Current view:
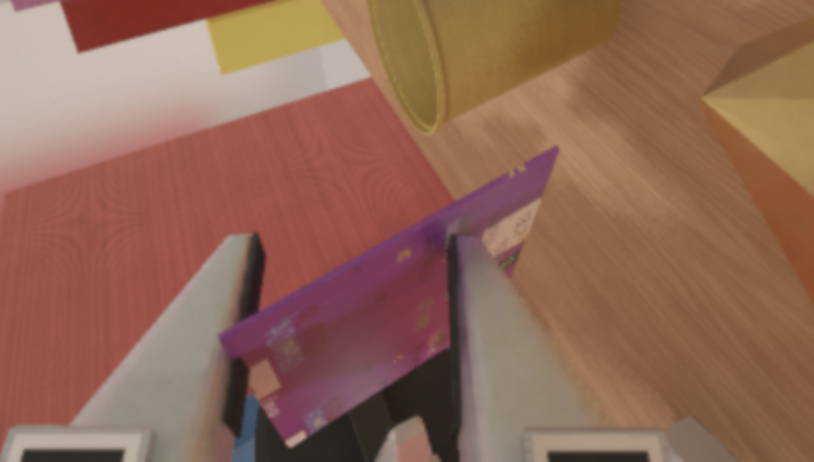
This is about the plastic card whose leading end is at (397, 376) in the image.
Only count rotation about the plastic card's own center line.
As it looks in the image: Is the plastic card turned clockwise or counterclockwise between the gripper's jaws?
counterclockwise
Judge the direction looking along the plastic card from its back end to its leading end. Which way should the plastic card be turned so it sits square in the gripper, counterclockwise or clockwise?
clockwise
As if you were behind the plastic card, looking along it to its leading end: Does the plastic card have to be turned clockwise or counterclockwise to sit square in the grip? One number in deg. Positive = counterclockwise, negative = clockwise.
-30
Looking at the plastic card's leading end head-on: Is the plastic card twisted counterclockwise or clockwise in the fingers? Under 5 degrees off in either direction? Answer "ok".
clockwise
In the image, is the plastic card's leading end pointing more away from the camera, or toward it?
away
